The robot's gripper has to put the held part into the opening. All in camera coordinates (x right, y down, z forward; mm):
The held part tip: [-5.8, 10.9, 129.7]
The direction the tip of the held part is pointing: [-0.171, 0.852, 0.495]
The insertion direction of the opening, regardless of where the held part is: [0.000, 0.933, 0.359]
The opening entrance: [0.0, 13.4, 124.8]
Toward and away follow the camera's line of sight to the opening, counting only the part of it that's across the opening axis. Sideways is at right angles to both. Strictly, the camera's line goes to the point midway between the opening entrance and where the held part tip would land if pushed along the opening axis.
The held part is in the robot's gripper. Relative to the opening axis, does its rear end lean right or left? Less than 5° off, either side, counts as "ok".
Right
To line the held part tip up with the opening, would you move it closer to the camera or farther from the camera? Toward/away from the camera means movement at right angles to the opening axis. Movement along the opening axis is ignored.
Closer
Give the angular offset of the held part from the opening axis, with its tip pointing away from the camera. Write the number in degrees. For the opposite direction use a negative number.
9
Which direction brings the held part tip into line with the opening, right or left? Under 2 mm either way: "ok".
Right
